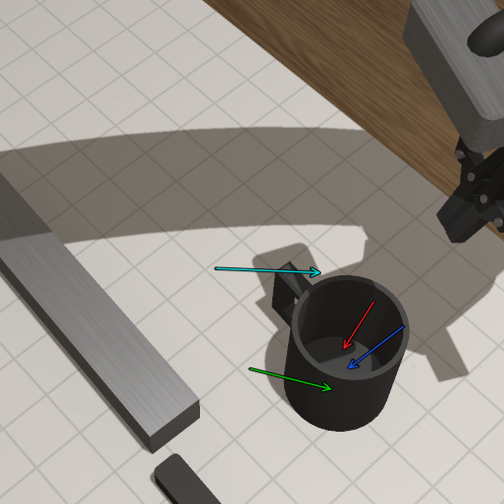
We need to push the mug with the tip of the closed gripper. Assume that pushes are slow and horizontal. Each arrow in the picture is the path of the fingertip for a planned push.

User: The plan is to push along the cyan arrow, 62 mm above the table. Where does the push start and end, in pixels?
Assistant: From (215, 268) to (319, 272)

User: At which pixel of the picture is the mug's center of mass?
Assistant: (335, 352)

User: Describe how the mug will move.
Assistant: It slides, and turns clockwise by about 35° (seen from above).
